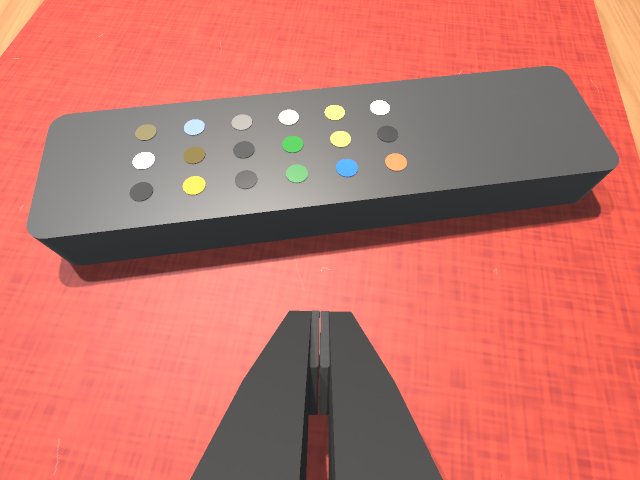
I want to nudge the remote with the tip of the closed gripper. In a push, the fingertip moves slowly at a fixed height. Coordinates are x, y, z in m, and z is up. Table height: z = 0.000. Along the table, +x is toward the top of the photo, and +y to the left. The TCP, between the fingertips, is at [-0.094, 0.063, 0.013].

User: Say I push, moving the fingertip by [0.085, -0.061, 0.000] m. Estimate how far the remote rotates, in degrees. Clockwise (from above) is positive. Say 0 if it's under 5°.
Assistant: -22

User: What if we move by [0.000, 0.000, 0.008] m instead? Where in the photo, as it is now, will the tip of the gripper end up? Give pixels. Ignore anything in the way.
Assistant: [319, 326]

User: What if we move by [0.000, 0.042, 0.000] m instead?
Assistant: [167, 332]

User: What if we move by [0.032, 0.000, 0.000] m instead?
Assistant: [319, 230]

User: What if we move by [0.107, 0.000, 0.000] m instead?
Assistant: [319, 66]

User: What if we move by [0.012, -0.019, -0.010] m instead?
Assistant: [380, 302]

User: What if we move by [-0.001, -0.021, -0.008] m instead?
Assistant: [391, 342]
